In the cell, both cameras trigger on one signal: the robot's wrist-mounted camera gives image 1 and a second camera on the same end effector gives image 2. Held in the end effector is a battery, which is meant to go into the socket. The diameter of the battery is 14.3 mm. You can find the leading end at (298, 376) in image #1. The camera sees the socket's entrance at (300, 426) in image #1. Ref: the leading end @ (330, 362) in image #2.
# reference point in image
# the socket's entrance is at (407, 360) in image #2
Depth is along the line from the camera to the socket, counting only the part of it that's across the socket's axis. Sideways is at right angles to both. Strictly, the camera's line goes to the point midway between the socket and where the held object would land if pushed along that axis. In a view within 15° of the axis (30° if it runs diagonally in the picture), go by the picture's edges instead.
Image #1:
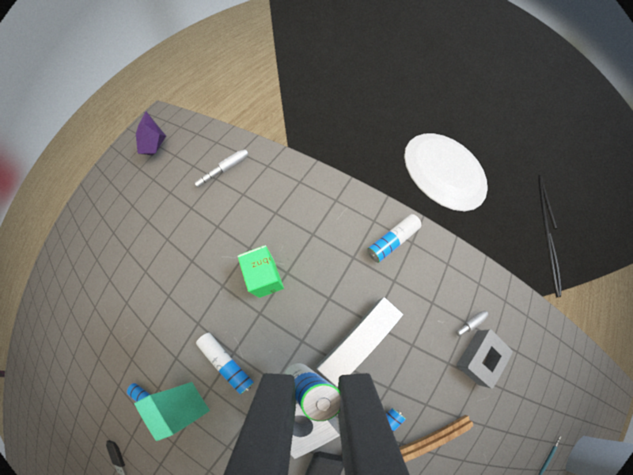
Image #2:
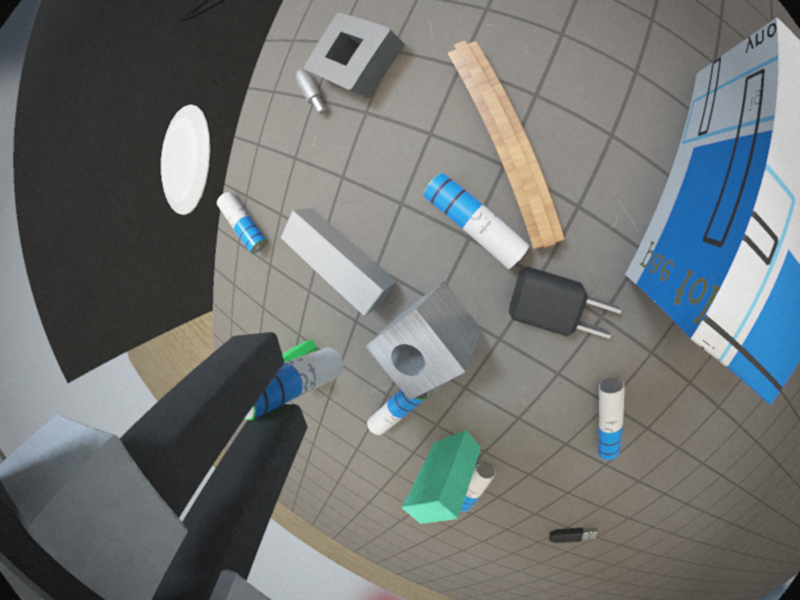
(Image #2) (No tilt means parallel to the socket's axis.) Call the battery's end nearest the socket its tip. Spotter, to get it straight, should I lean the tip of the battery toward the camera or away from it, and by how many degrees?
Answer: Toward the camera, 9°
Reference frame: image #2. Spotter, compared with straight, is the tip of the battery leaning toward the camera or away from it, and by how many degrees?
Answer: Away from the camera, 9°
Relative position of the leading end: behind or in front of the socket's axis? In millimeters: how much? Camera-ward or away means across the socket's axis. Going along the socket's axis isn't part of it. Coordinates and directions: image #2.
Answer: behind, 25.2 mm
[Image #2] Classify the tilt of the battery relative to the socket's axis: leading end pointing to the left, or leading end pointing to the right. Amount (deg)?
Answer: right, 10°
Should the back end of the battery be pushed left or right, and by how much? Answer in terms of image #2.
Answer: Right, 10°
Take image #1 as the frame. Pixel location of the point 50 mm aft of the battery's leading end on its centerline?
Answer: (322, 403)
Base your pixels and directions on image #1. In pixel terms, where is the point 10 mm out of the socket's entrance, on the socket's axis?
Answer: (298, 433)
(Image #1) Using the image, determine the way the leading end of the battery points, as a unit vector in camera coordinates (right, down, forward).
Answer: [-0.23, 0.36, 0.90]
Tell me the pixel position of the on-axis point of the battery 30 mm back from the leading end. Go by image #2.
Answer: (283, 383)
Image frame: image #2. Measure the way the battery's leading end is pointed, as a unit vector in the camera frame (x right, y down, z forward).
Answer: [0.42, -0.09, 0.90]
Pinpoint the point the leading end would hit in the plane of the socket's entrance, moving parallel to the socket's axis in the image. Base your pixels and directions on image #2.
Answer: (341, 354)
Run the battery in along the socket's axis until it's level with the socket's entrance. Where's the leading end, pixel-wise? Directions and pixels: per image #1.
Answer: (299, 373)
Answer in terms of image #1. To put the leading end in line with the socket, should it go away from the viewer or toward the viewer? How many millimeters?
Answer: away, 33.1 mm
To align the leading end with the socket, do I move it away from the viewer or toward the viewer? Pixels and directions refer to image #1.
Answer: away
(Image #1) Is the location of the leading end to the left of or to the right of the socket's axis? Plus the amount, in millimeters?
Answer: left, 7.6 mm
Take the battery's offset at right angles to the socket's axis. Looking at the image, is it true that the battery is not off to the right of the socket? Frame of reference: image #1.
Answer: Yes
